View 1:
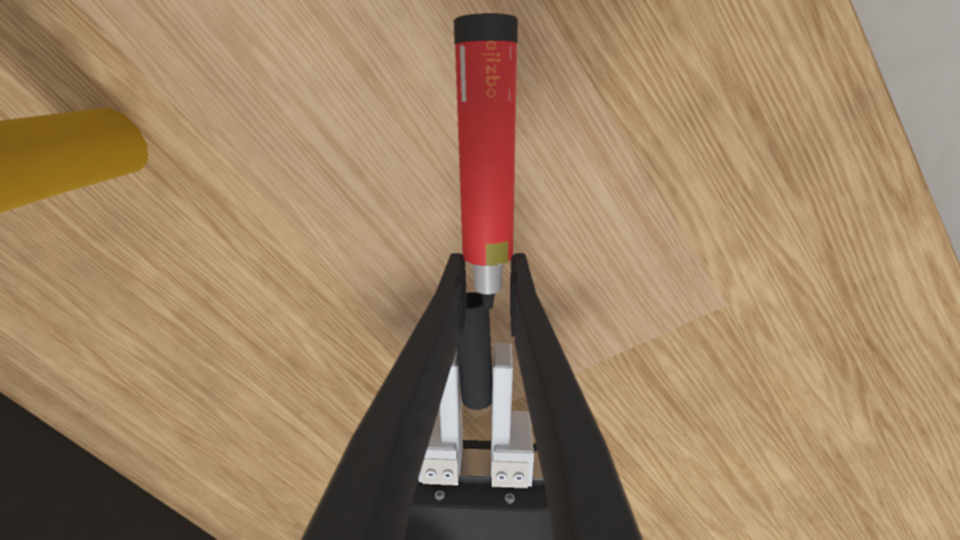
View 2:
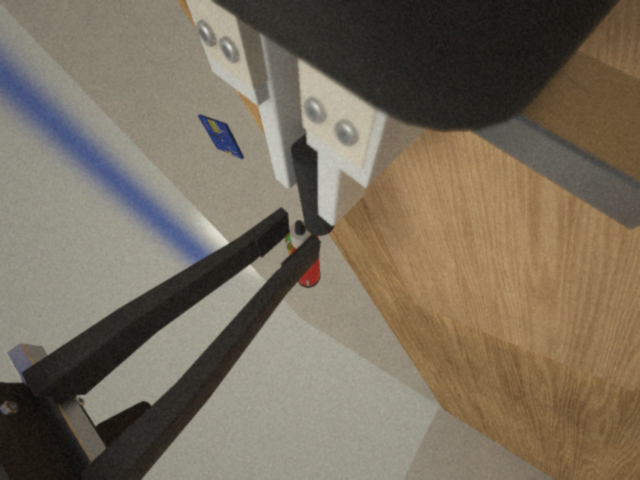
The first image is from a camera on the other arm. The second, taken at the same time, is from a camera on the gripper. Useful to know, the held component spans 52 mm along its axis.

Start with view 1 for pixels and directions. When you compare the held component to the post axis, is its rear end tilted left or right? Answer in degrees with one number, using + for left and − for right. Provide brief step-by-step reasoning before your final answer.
Leading end at (470, 299)
50 mm back along its center line: (477, 394)
If it were straight, that would be at (473, 394)
The difference has a component of 4.1 px right
At about 2.15 px/mm, that's 4.1 / 2.15 = 1.9 mm
Its rear end leans asin(1.9 / 50) = 2° that way, so its leading end points left
So: -2

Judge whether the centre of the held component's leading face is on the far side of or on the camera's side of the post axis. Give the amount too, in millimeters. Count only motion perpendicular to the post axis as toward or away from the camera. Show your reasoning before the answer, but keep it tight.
View 1: leading end at (470, 299), post at (488, 307)
View 2: leading end at (319, 222), post at (298, 223)
Let g be the gap along the axis, d the offset away from view 1's camera, and s the offset to the right in view 1
s ≈ -7.2 mm
In view 1 it looks -3.2 mm out along the axis: 0.88 g - 0.48 d - 0.01 s = -3.2
In view 2 it looks 10.3 mm across the axis (right is positive): 0.84 d - 0.54 s = 10.3
Solving: g = 0.4 mm, d = 7.6 mm
So: Far side, 7.6 mm

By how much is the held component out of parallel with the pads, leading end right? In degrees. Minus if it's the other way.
-3
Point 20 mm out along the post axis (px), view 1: (488, 349)
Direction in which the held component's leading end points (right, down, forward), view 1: [-0.06, -0.92, -0.40]
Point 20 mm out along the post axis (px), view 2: (295, 203)
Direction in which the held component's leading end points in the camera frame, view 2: [0.04, 0.42, 0.91]
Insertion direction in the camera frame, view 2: [0.01, 0.40, 0.92]
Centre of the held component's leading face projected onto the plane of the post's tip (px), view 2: (319, 222)
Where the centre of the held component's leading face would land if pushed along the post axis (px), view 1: (470, 298)

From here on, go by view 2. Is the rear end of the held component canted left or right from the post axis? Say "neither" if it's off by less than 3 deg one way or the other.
neither
